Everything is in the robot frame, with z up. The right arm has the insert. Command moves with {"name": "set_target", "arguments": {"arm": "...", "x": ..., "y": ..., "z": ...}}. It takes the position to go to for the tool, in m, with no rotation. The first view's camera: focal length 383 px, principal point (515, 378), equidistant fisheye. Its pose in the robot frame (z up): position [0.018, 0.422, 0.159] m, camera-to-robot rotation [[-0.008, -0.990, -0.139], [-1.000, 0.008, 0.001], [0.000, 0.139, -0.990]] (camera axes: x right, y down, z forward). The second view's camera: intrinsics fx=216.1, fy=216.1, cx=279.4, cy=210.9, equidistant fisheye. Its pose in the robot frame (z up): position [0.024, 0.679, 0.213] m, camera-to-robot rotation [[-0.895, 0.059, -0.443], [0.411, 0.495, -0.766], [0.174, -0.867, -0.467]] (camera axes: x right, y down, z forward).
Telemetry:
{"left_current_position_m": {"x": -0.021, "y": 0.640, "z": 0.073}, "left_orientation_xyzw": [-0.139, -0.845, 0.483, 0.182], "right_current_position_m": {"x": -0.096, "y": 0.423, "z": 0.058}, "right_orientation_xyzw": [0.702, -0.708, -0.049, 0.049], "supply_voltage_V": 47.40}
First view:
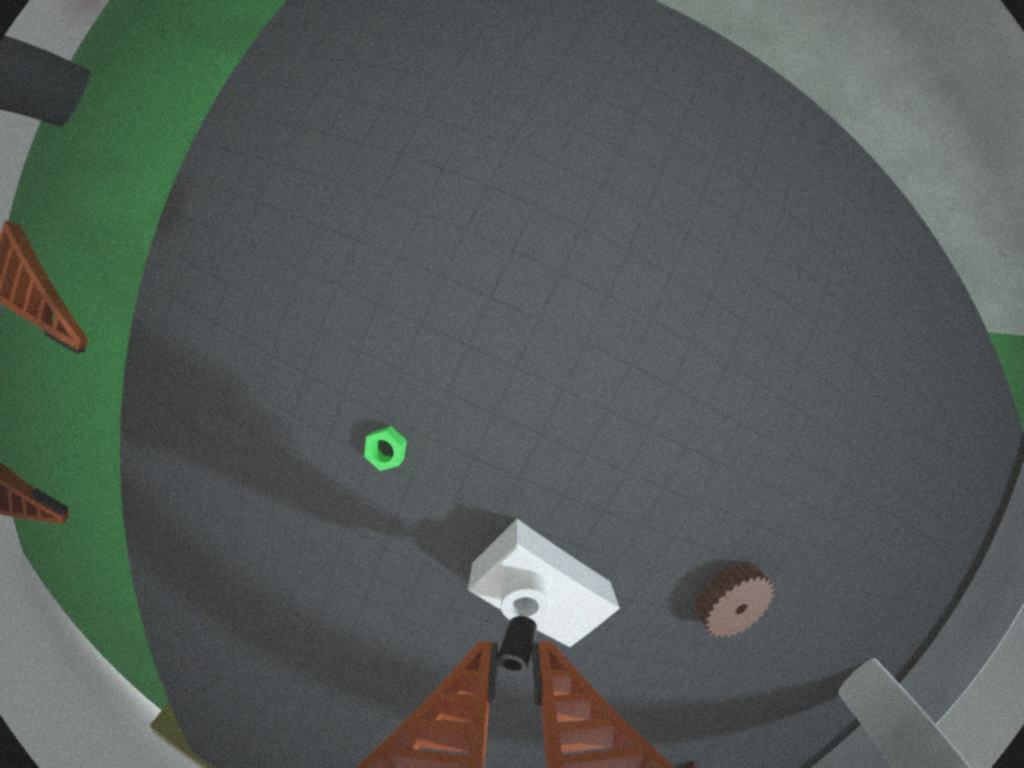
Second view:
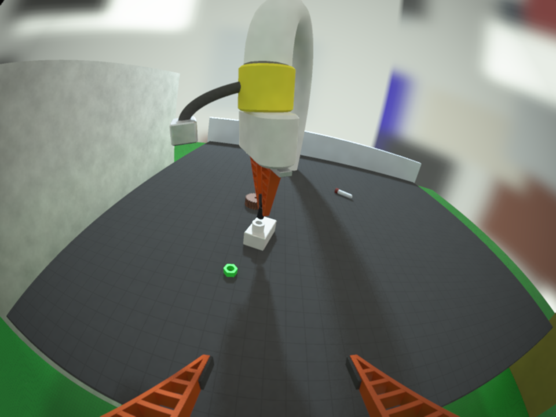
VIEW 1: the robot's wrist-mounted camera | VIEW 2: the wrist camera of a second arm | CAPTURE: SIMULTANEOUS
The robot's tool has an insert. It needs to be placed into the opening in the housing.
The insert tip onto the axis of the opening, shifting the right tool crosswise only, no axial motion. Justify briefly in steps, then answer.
Now at {"x": -0.096, "y": 0.423, "z": 0.058}
Move by {"x": 0.001, "y": -0.001, "z": 0.000}
x: -0.096 + 0.001 = -0.095
y: 0.423 - 0.001 = 0.422
z: 0.058 + 0.000 = 0.058
So: {"name": "set_target", "arguments": {"arm": "right", "x": -0.095, "y": 0.422, "z": 0.058}}
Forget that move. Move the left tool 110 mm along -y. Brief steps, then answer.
Now at {"x": -0.021, "y": 0.640, "z": 0.073}
Move by {"x": 0.000, "y": -0.110, "z": 0.000}
x: -0.021 + 0.000 = -0.021
y: 0.640 - 0.110 = 0.530
z: 0.073 + 0.000 = 0.073
So: {"name": "set_target", "arguments": {"arm": "left", "x": -0.021, "y": 0.530, "z": 0.073}}
